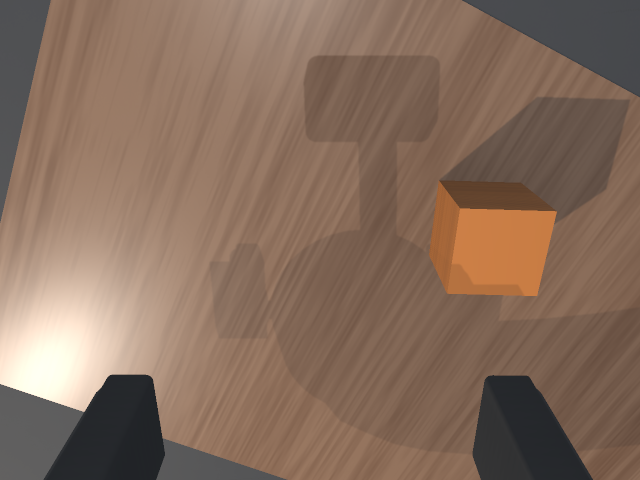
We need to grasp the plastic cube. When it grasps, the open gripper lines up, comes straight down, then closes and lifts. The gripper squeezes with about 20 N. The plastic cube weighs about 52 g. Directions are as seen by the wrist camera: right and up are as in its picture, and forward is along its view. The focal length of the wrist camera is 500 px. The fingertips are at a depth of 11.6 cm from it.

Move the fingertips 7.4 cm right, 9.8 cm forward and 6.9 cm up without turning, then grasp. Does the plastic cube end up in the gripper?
Yes.

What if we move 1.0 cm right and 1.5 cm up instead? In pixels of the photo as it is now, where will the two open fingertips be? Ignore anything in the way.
[203, 351] and [520, 352]

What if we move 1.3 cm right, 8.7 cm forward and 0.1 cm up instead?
[260, 339] and [442, 340]

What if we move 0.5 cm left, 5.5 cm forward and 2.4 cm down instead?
[197, 430] and [412, 430]

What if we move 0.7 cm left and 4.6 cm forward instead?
[184, 367] and [412, 367]
